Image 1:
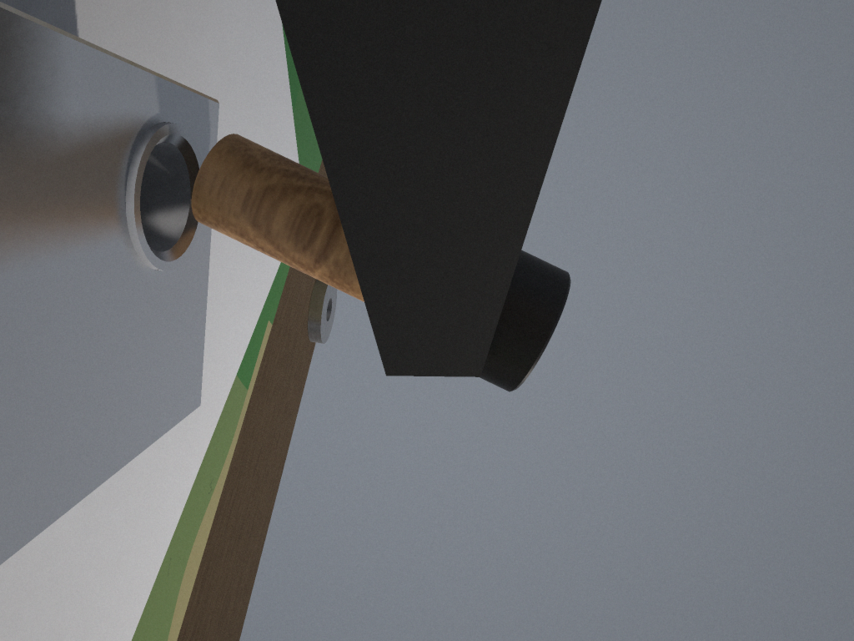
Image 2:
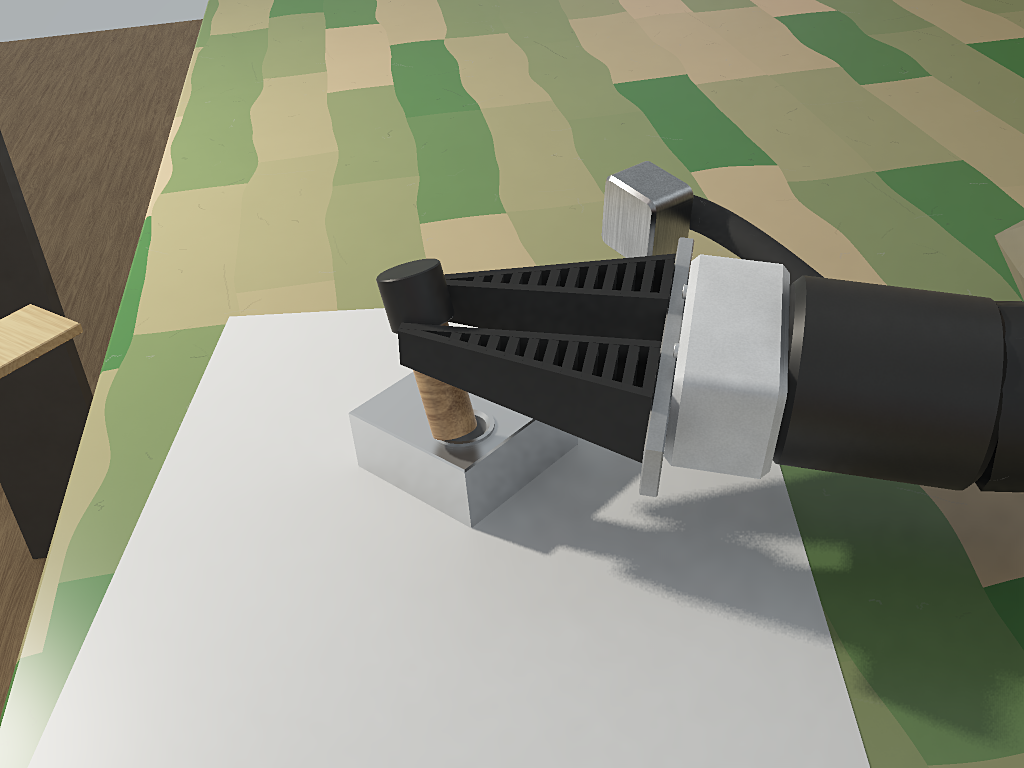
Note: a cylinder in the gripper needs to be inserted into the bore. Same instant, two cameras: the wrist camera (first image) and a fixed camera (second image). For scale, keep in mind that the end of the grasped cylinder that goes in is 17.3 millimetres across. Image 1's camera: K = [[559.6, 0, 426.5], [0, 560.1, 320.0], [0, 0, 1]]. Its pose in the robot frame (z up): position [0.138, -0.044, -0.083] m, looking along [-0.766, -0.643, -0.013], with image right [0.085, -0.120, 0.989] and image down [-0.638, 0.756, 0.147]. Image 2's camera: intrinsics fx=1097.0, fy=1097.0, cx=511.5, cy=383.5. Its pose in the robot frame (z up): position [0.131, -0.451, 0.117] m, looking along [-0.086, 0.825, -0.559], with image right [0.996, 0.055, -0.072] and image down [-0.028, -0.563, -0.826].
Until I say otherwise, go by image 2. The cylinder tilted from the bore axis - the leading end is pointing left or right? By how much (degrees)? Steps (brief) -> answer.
Leading end at (454, 429)
50 mm back along its center line: (418, 305)
If it were straight, that would be at (440, 314)
The difference has a component of 21.3 px left
At about 2.83 px/mm, that's 21.3 / 2.83 = 7.5 mm
Its rear end leans asin(7.5 / 50) = 9° that way, so its leading end points right
Answer: Right, 9°

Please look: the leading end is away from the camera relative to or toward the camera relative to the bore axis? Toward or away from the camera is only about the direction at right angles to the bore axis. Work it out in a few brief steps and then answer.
Image 2: leading end at (454, 429), bore at (462, 424)
Image 1: leading end at (220, 179), bore at (174, 199)
Let g be the gap along the axis, d the offset away from image 2's camera, and s the offset to the right in image 2
s ≈ -3.3 mm
In image 2 it looks -1.6 mm out along the axis: 0.81 g + 0.59 d = -1.6
In image 1 it looks 7.3 mm out along the axis: 0.9 g - 0.28 d - 0.34 s = 7.3
Solving: g = 4.2 mm, d = -8.5 mm
Answer: Toward

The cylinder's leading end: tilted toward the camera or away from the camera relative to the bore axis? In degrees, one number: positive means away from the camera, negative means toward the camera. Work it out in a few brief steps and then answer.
If it were straight, the cylinder would be seen about 54° from end-on
It's seen about 69° from end-on
Its rear end leans 69 - 54 = 15° away from the camera, so its leading end points toward the camera
Answer: -15
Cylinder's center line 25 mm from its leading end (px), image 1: (345, 239)
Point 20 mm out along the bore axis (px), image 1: (291, 216)
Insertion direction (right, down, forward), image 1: [-0.99, -0.15, 0.01]
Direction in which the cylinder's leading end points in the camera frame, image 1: [-0.90, -0.43, 0.01]
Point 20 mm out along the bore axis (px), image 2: (457, 381)
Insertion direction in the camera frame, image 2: [0.07, 0.83, 0.56]
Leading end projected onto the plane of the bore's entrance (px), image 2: (456, 439)
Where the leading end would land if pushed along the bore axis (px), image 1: (197, 176)
